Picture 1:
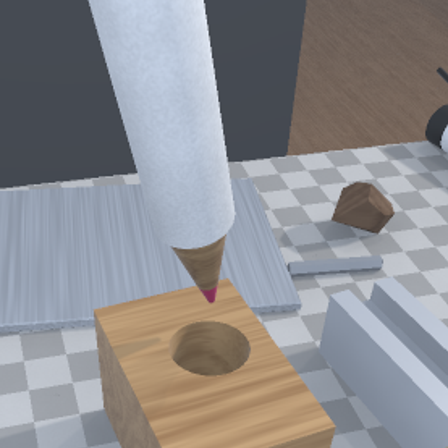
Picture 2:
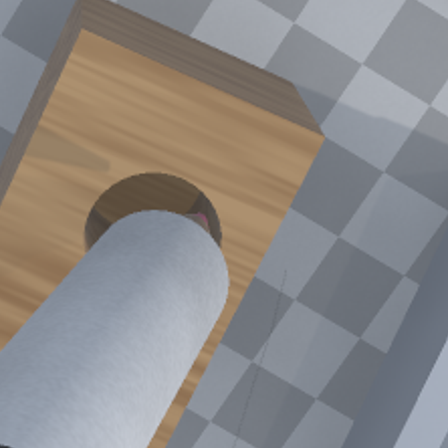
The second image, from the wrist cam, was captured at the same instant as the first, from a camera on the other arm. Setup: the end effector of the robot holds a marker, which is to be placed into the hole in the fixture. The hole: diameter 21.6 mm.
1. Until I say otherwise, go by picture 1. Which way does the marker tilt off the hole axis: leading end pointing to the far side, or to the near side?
far side

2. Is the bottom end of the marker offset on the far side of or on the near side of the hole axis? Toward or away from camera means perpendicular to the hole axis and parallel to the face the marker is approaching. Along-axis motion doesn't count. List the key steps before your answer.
Picture 1: leading end at [211, 300], hole at [209, 347]
Picture 2: leading end at [200, 219], hole at [152, 238]
Let g be the gap along the axis, d the offset away from picture 1's camera, and s the offset to the right in picture 1
s ≈ -0.2 mm
In picture 1 it looks 12.3 mm out along the axis: 0.75 g + 0.67 d = 12.3
In picture 2 it looks 7.5 mm across the axis (right is positive): 0.85 d + 0.52 s = 7.5
Solving: g = 8.4 mm, d = 8.9 mm
=> far side

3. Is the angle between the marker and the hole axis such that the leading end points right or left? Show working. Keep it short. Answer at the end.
Leading end at [211, 300]
50 mm back along its center line: [176, 137]
If it were straight, that would be at [221, 109]
The difference has a component of 42.5 px left
At about 4.86 px/mm, that's 42.5 / 4.86 = 8.7 mm
Its rear end leans asin(8.7 / 50) = 10° that way, so its leading end points right
=> right
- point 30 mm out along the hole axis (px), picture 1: [214, 250]
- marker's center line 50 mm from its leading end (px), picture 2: [120, 332]
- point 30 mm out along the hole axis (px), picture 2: [162, 304]
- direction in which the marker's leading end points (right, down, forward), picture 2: [0.31, -0.26, 0.92]
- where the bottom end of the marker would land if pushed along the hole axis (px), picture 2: [195, 203]
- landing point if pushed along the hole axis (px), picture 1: [210, 325]
